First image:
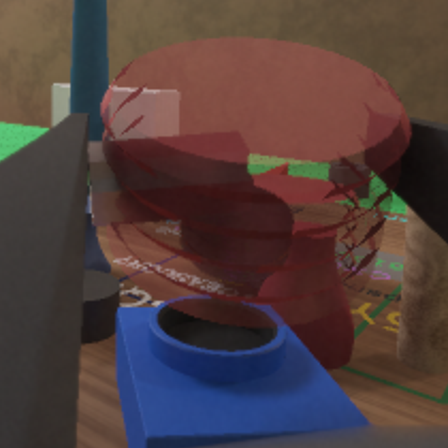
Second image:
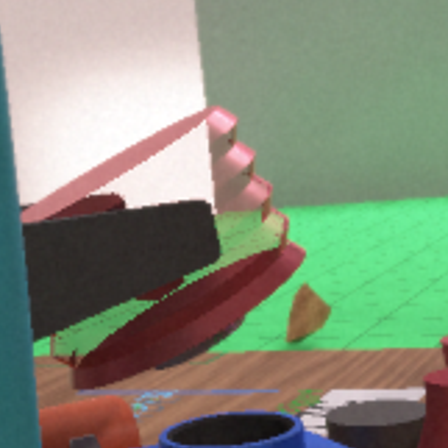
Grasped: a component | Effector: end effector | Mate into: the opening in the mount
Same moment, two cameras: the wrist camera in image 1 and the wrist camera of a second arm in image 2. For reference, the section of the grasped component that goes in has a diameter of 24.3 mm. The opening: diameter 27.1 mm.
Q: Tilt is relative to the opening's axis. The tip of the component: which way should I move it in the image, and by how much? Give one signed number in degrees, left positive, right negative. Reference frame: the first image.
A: -2°
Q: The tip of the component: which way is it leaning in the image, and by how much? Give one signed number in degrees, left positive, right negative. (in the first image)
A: 2°
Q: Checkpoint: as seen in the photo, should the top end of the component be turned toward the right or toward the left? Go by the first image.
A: left
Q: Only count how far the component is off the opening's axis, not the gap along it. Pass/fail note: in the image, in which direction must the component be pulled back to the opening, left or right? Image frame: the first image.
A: Left
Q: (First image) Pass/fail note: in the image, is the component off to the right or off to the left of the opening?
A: Off to the right
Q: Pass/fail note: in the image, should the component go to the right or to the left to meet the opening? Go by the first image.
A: To the left
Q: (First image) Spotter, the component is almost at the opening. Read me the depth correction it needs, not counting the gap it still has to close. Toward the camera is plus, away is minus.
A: -5 mm
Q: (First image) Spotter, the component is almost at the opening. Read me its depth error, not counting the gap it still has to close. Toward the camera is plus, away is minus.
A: +5 mm
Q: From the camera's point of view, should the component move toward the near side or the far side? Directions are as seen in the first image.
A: Toward the far side.
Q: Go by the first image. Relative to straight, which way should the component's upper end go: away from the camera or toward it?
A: Its upper end should go away from the camera.
